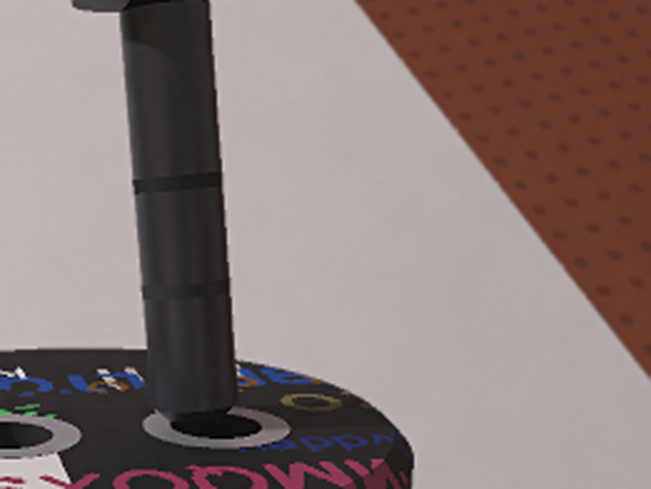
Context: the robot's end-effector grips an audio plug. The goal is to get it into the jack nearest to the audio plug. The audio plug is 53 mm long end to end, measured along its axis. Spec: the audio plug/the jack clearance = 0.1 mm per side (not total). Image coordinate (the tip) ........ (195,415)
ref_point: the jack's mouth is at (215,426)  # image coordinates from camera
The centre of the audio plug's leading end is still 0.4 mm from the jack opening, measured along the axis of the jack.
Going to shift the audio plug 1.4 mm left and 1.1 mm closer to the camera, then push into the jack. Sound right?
No. That move goes the wrong way. Tilt the audio plug's back end 6° right and 4° closer to the camera, pivoting on its tip. Move the audio plug 1.4 mm right and 1.1 mm closer to the camera. Then guide it straight in.
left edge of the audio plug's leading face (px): (165,417)
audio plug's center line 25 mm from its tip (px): (168,68)
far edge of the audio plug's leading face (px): (196,409)
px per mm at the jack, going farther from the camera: 4.0
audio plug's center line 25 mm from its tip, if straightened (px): (203,64)
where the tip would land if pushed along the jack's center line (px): (195,421)
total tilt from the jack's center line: 7°
